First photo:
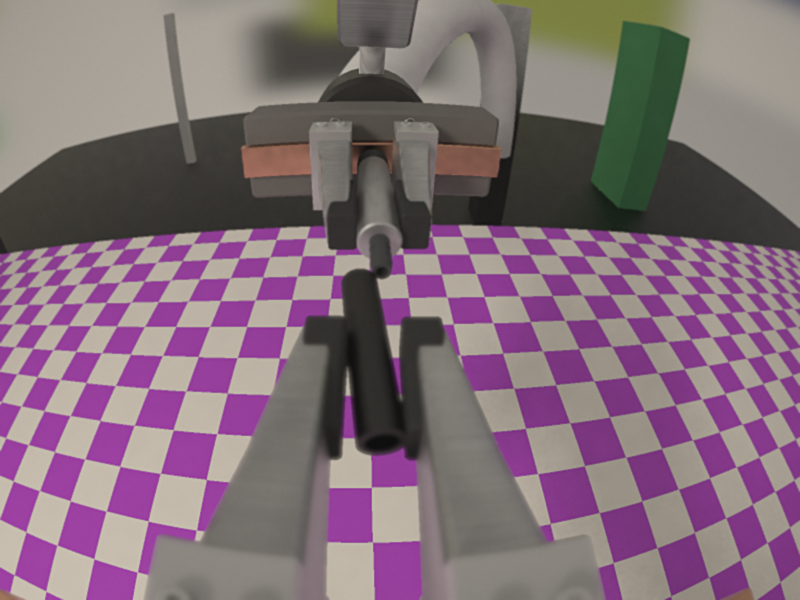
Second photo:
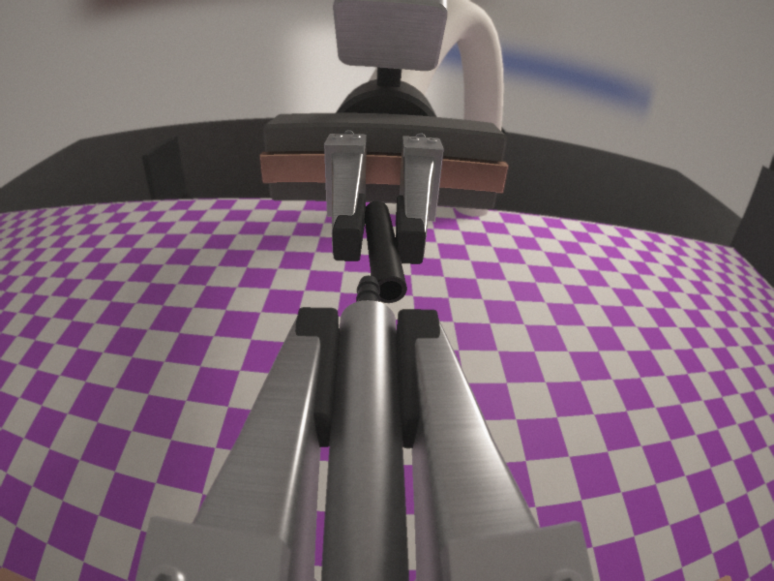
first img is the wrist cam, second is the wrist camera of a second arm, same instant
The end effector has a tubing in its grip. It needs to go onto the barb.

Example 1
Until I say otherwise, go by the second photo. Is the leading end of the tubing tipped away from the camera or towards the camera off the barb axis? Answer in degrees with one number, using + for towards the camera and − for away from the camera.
0

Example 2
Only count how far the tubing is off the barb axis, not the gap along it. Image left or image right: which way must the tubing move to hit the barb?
Image left

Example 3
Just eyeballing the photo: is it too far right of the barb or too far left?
It's too far right.

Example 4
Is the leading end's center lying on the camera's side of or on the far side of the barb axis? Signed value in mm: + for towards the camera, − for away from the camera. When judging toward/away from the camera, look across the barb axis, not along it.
-3.4

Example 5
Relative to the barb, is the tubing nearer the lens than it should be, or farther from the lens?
Farther

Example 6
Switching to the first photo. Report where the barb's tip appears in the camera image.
x=382, y=271

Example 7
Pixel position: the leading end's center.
x=359, y=282

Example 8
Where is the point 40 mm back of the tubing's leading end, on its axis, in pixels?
x=376, y=406

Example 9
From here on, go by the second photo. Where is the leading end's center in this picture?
x=390, y=290

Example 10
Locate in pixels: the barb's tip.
x=368, y=282

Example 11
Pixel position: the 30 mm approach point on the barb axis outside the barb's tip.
x=369, y=228

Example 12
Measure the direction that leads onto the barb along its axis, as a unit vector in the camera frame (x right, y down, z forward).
[0.01, 0.63, -0.78]

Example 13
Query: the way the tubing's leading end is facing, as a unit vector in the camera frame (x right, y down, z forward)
[0.08, 0.62, -0.78]

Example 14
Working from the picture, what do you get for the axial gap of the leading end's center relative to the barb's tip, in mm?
0.5 mm

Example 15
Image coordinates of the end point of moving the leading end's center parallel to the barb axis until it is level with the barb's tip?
x=390, y=291

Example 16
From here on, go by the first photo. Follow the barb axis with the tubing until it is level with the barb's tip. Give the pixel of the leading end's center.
x=359, y=281

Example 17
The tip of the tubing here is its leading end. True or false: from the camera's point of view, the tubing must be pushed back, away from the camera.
False

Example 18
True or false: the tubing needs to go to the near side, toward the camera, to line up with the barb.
True
